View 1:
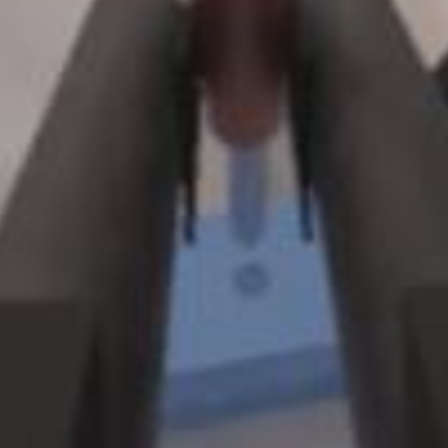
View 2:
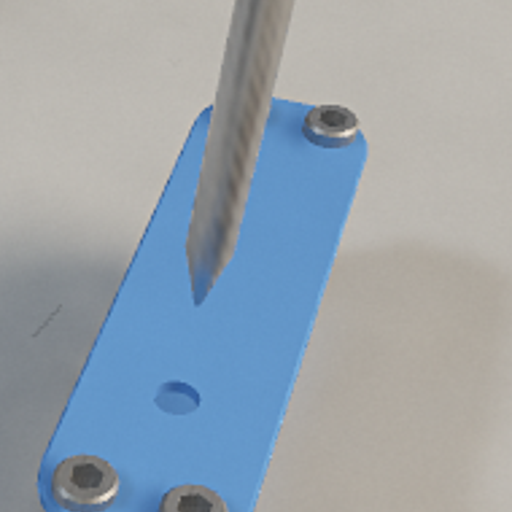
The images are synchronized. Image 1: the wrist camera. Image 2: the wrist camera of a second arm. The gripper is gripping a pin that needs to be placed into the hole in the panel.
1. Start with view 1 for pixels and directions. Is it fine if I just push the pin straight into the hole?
Yes. It's lined up and straight, so push it straight in.
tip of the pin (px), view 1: (249, 247)
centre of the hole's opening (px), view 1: (250, 281)
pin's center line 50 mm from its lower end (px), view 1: (243, 77)
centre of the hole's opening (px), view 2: (176, 398)
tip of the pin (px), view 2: (197, 303)
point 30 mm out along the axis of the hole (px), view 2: (227, 165)
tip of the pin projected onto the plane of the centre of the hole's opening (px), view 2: (176, 397)
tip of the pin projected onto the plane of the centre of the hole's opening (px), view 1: (250, 281)
